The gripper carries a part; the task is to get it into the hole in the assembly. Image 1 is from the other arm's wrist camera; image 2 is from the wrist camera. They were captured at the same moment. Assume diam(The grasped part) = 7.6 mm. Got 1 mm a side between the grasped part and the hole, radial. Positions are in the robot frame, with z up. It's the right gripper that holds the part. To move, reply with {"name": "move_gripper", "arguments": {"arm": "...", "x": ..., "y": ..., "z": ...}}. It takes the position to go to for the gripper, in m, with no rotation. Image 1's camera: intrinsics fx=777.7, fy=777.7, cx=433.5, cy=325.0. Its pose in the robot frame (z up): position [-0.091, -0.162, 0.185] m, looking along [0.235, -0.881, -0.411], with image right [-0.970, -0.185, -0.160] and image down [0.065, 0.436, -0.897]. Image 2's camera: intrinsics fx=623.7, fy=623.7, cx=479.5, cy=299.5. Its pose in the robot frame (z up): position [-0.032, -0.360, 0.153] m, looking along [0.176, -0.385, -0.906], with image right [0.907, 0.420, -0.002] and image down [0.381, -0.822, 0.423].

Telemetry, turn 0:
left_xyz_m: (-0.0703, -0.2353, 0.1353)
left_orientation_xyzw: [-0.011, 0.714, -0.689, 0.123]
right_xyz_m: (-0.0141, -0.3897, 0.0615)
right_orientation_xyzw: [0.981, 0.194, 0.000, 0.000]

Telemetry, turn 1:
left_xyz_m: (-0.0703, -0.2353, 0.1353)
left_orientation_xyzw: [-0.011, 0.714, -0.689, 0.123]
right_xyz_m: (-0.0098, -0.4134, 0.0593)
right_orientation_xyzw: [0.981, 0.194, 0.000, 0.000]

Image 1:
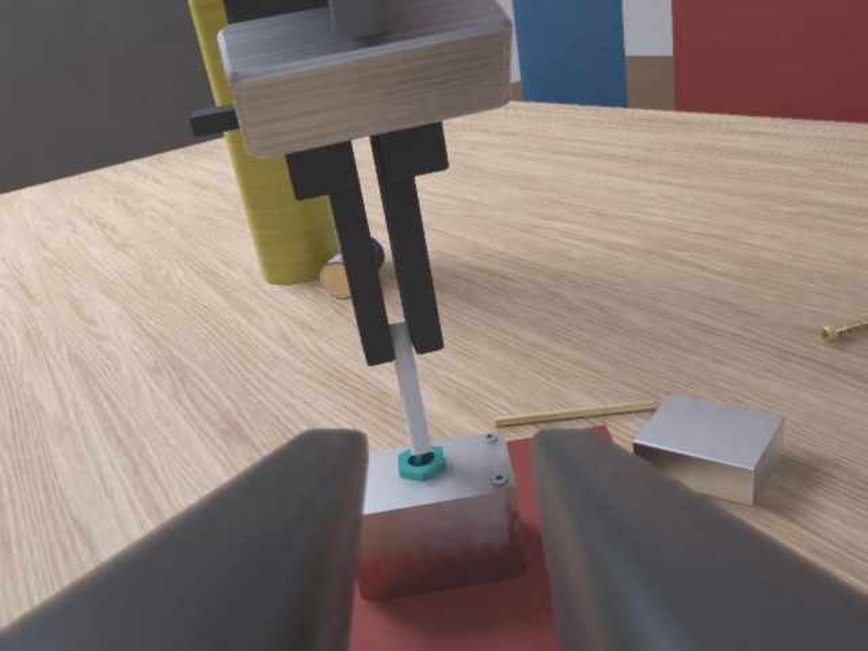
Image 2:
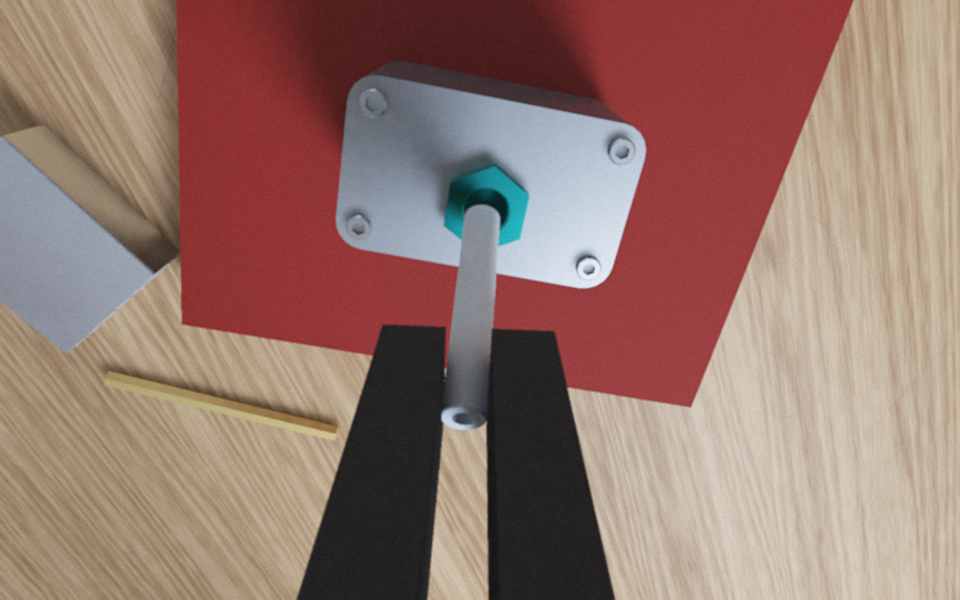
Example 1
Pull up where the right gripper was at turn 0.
(-0.0141, -0.3897, 0.0615)
